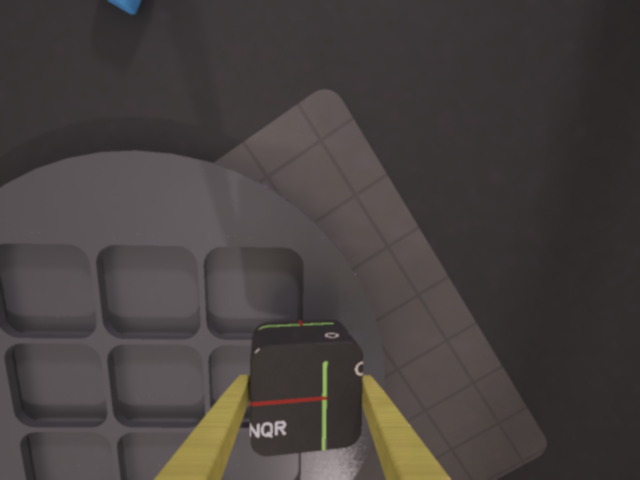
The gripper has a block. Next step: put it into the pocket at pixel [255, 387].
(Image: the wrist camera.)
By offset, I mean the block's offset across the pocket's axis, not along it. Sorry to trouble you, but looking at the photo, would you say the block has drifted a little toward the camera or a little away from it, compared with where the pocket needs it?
toward
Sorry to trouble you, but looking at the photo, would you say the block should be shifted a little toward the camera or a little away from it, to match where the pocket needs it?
away
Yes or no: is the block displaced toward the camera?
Yes
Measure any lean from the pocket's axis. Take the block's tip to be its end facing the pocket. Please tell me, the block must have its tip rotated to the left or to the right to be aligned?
To the right.
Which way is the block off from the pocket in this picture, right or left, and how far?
Right, 23.7 mm
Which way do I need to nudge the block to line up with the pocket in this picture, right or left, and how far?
Left, 23.7 mm
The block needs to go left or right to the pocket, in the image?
Left
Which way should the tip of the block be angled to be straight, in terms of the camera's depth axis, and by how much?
Toward the camera, 8°
